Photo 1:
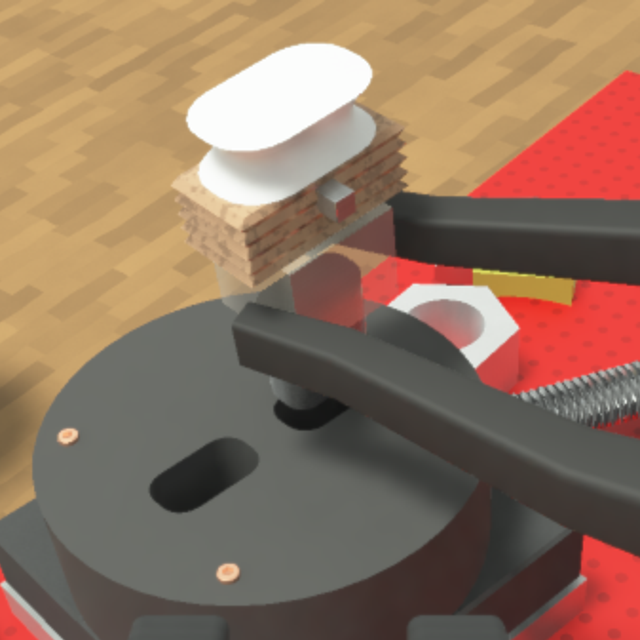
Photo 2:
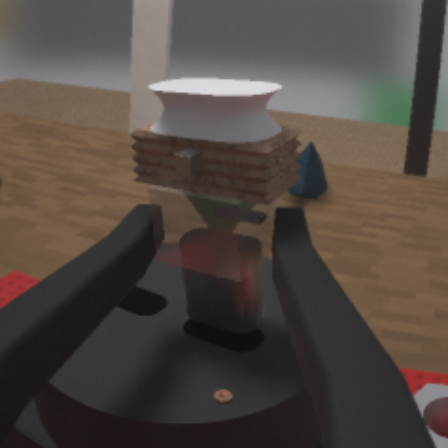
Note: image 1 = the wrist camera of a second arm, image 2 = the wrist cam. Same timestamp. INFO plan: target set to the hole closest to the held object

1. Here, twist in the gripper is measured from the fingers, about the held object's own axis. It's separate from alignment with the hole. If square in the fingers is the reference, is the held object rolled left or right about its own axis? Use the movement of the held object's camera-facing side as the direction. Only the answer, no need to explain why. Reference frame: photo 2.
Left
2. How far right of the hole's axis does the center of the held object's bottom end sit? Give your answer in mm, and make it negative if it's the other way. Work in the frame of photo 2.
0
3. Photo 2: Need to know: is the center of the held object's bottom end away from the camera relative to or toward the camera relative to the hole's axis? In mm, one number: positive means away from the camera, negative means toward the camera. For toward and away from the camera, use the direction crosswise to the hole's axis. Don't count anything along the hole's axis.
+1
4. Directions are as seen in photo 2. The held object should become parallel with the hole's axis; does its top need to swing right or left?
Right
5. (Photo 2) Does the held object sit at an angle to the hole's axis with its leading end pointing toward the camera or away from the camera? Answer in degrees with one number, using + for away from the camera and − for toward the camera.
0
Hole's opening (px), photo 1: [325, 395]
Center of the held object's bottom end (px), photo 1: [321, 376]
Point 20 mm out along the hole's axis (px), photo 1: [317, 323]
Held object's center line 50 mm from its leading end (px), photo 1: [293, 184]
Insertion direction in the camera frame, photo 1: [0.09, 0.66, 0.75]
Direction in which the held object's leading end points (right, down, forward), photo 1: [0.11, 0.60, 0.79]
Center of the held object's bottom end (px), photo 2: [224, 316]
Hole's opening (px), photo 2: [223, 331]
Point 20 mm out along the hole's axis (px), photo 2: [224, 275]
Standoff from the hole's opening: 5 mm
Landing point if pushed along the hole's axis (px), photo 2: [224, 330]
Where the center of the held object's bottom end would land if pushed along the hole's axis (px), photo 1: [323, 394]
